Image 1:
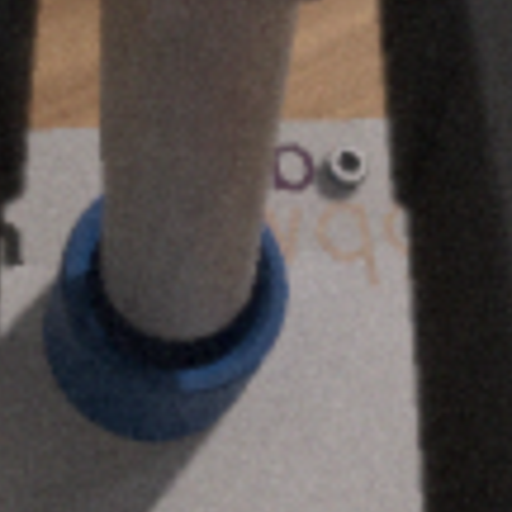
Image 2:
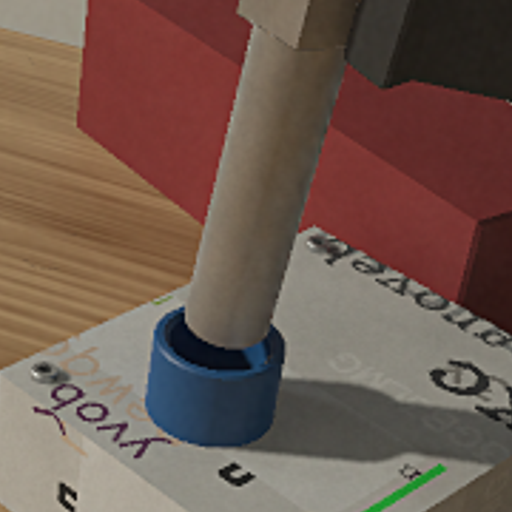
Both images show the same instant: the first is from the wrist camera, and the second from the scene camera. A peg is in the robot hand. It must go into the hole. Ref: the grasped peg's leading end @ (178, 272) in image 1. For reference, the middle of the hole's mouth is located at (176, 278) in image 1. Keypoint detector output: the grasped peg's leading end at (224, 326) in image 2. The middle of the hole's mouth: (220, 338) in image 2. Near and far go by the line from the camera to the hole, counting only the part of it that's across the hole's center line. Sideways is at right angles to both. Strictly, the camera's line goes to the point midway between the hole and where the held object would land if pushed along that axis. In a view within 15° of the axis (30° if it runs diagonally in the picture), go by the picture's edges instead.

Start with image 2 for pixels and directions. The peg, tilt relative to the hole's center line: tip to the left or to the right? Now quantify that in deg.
Left, 4°
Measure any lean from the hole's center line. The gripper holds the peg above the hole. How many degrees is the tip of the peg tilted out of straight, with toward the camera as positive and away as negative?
-7°
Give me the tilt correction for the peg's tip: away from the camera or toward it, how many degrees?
Toward the camera, 7°
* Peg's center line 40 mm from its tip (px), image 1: (196, 34)
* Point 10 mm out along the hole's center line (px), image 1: (197, 235)
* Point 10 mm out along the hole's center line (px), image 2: (228, 284)
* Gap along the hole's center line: 2 mm
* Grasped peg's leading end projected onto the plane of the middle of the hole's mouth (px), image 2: (222, 338)
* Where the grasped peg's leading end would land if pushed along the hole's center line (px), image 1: (173, 281)
